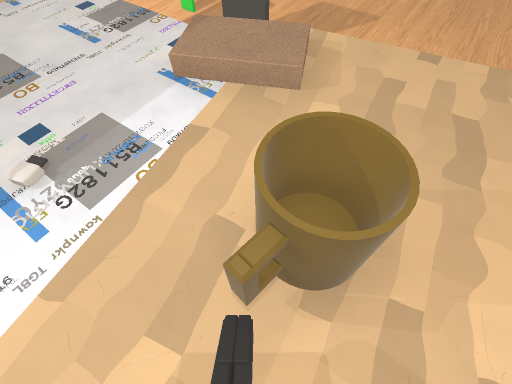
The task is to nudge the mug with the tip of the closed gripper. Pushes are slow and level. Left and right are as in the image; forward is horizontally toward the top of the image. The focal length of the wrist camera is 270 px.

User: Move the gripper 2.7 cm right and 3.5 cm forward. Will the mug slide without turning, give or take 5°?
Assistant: Yes
